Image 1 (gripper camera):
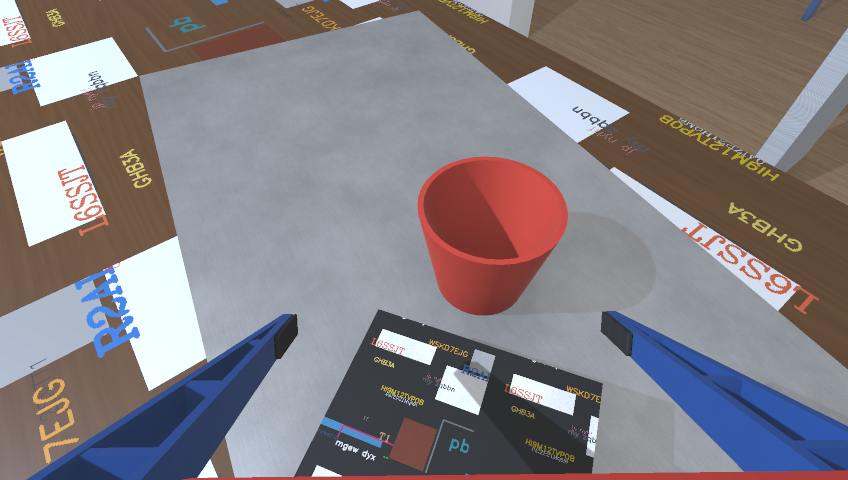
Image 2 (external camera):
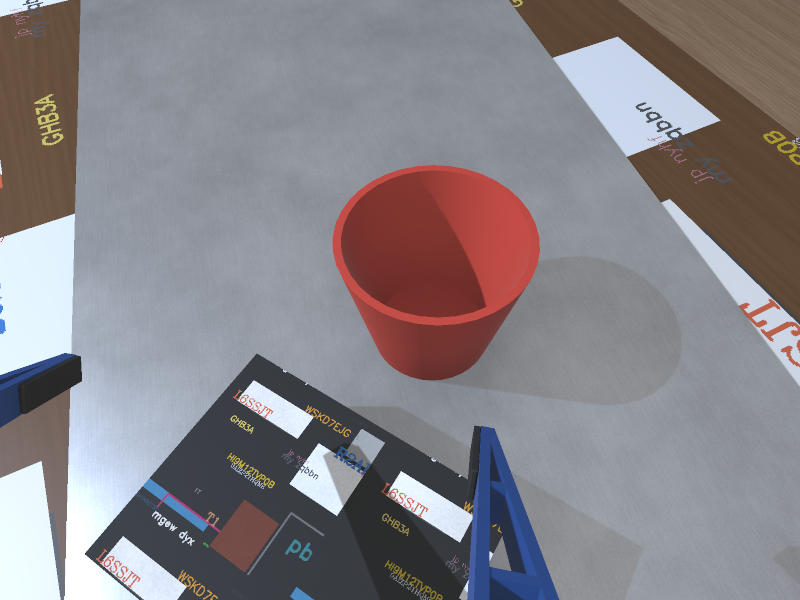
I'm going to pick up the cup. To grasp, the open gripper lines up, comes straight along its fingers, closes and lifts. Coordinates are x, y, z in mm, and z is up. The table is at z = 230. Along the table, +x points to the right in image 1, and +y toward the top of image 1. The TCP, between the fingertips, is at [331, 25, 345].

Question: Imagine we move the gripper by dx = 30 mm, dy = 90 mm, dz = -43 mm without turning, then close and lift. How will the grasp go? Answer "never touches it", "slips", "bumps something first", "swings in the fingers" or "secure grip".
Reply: secure grip

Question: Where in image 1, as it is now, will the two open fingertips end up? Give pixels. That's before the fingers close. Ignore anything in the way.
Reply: [396, 220] and [591, 218]
